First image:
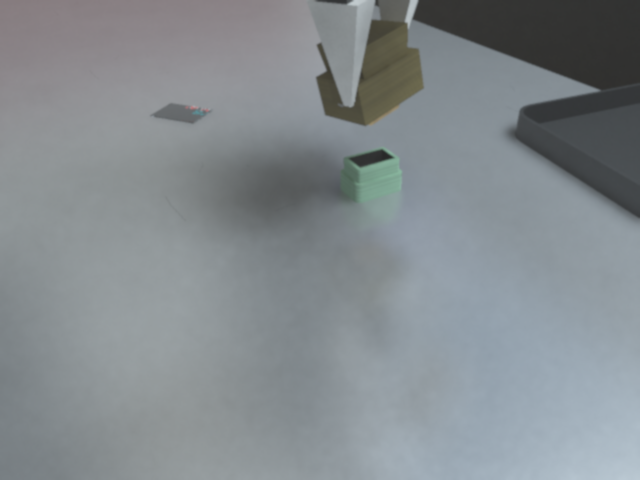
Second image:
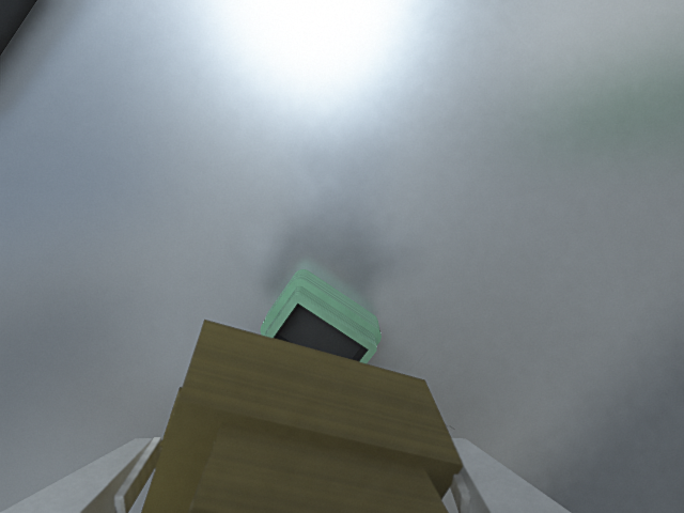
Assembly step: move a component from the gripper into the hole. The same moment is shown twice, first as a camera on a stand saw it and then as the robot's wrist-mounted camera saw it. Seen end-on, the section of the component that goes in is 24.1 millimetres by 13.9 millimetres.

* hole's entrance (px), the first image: (371, 158)
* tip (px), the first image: (376, 114)
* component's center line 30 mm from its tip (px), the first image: (367, 64)
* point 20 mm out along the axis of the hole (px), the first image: (372, 126)
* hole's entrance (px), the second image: (319, 345)
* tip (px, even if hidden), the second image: (293, 389)
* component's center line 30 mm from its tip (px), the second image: (296, 503)
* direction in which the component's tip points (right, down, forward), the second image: [-0.11, -0.40, 0.91]
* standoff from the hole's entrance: 25.7 mm
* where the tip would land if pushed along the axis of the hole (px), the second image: (303, 343)
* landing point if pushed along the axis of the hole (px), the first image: (375, 155)
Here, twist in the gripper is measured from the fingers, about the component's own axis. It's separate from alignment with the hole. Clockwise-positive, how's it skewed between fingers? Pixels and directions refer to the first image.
+22°
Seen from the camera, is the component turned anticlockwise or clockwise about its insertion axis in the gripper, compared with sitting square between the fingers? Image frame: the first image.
Clockwise
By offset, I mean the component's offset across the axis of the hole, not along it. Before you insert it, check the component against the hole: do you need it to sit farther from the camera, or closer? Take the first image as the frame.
Closer
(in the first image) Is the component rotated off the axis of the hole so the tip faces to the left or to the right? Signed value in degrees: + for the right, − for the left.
11
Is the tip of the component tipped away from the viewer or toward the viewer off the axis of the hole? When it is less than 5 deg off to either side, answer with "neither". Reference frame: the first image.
neither
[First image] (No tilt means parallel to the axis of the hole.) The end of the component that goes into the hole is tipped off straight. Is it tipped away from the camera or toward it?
away
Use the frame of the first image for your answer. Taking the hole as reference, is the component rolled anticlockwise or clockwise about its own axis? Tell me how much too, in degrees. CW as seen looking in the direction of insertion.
anticlockwise, 14 deg
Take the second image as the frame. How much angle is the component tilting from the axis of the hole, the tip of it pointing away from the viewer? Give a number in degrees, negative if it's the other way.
-8
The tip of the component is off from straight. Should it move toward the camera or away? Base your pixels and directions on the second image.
away
